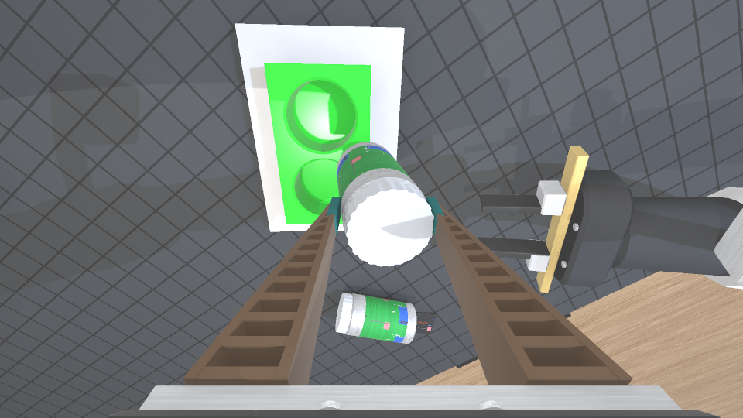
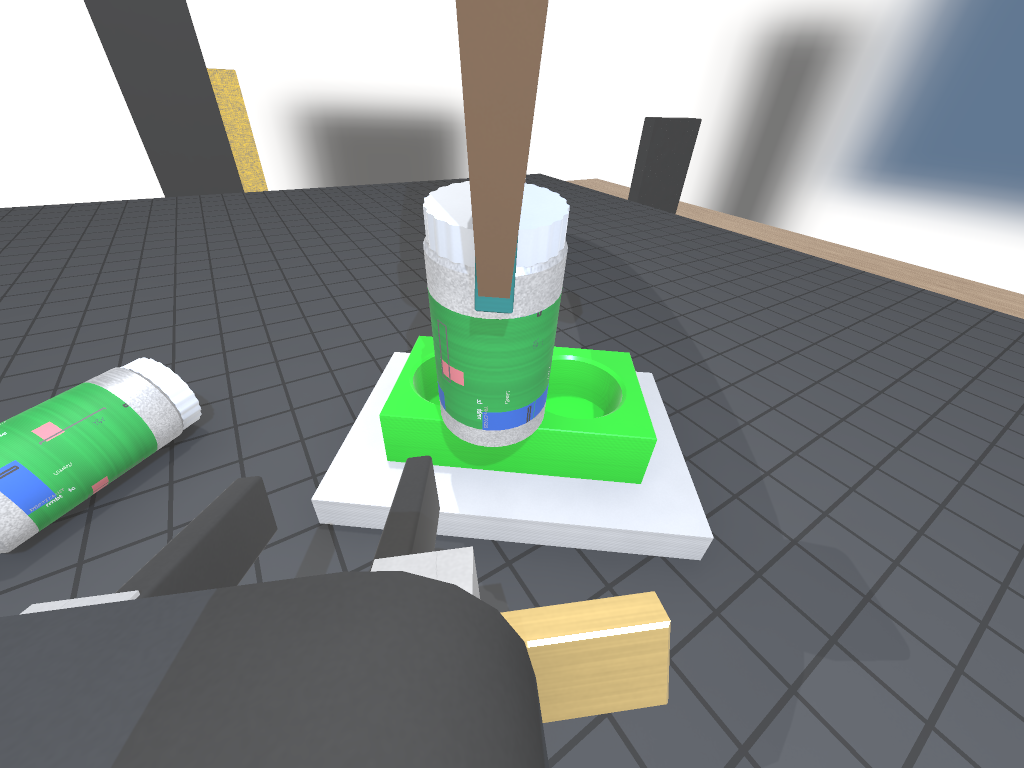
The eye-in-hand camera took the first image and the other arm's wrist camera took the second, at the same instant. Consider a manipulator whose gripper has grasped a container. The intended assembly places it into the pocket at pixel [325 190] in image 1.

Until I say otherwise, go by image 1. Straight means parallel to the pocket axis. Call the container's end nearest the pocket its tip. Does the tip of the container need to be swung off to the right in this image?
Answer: Yes.
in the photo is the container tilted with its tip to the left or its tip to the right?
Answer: left
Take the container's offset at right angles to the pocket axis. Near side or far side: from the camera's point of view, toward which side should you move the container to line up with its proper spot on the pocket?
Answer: Far side
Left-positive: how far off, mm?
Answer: -34.5 mm
